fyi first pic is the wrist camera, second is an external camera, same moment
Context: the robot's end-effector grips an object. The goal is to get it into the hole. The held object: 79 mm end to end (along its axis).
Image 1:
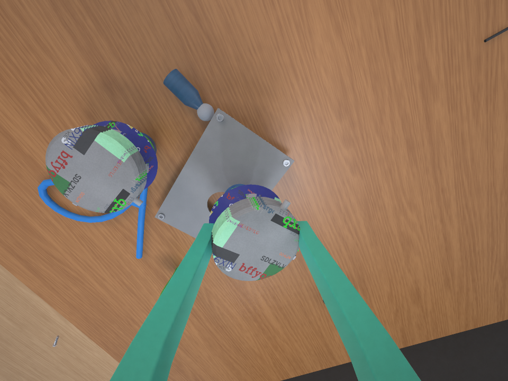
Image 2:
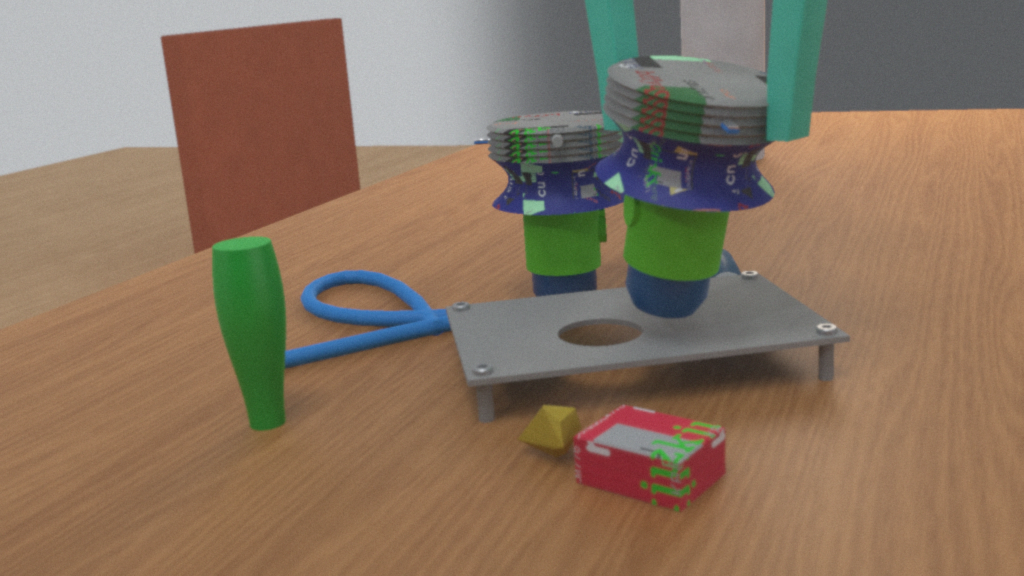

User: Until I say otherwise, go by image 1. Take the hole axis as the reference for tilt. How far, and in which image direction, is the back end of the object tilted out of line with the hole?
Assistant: 12° to the right

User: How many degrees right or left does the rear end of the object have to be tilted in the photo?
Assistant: 12° left.

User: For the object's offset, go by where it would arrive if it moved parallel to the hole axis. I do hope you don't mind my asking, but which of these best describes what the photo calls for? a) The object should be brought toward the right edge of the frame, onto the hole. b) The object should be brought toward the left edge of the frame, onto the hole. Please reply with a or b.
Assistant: b

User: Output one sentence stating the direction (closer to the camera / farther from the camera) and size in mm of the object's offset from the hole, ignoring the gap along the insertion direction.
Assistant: The object is 18.0 mm closer to the camera.

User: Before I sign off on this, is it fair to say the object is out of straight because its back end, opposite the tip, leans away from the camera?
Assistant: No

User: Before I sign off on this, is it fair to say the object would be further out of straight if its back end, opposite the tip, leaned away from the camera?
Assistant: No

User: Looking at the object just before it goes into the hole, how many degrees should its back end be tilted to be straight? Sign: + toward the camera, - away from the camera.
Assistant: -3°
